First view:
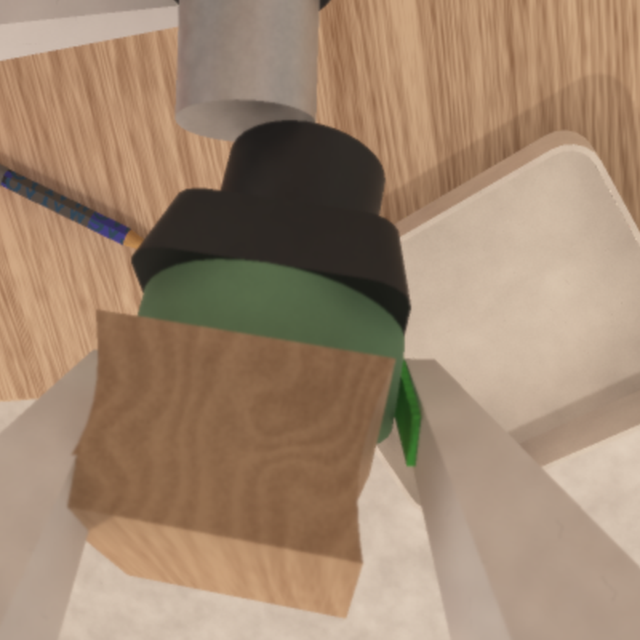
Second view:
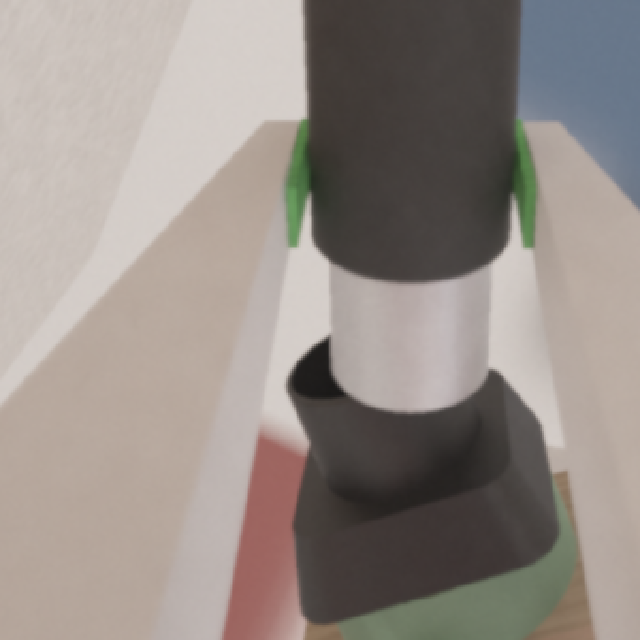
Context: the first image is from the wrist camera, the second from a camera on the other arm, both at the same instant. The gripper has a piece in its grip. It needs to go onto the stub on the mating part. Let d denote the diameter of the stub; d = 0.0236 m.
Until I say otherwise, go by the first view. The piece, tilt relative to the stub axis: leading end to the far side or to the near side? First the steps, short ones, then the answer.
If it were straight, the piece would be seen about 76° from end-on
It's seen about 56° from end-on
Its back end leans 76 - 56 = 20° to the near side, so its leading end points to the far side
So: far side
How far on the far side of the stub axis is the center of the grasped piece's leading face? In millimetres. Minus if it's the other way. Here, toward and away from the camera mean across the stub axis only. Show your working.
The first view: leading end at (307, 170), stub at (245, 122)
The second view: leading end at (364, 352), stub at (410, 360)
Let g be the gap along the axis, d the offset away from the first view's camera, and s the offset to the right in the first view
s ≈ 10.8 mm
In the first view it looks 7.6 mm out along the axis: 0.96 g + 0.29 d - 0.01 s = 7.6
In the second view it looks -7.5 mm across the axis (right is positive): -1.0 d - 0.09 s = -7.5
Solving: g = 6.1 mm, d = 6.5 mm
So: 6.5
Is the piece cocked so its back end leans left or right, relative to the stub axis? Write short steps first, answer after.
Leading end at (307, 170)
50 mm back along its center line: (248, 438)
If it were straight, that would be at (298, 455)
The difference has a component of 51.3 px left
At about 6.08 px/mm, that's 51.3 / 6.08 = 8.4 mm
Its back end leans asin(8.4 / 50) = 10° that way, so its leading end points right
So: left
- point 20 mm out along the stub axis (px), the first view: (242, 241)
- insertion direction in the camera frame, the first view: [0.03, -1.00, 0.03]
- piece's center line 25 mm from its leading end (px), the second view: (417, 480)
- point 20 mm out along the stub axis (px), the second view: (409, 464)
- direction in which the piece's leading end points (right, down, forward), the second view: [-0.34, -0.91, -0.24]
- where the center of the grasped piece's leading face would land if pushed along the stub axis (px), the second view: (363, 321)
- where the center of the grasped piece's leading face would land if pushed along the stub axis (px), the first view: (308, 135)
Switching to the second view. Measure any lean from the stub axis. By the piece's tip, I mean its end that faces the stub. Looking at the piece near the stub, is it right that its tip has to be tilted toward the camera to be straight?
Yes
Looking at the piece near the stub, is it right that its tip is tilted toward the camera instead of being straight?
No
